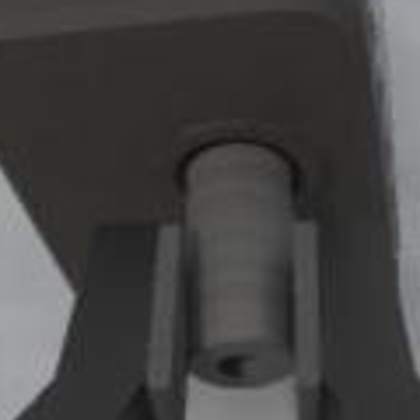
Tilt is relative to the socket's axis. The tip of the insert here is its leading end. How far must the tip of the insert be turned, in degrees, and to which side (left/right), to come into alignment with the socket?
2 degrees, right
